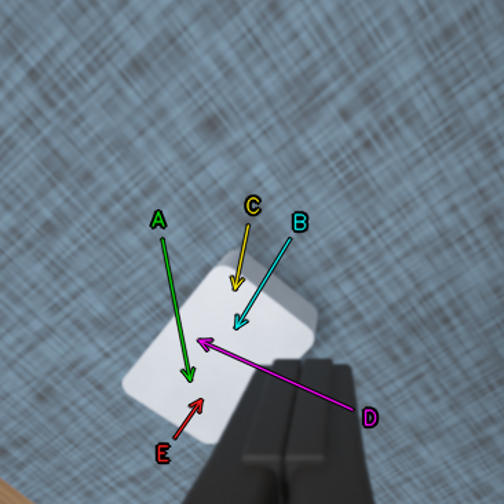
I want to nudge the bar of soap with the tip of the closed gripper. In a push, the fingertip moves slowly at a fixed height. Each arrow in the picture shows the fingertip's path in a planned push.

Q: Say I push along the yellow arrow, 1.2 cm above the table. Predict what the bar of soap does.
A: It slides along with almost no turn.
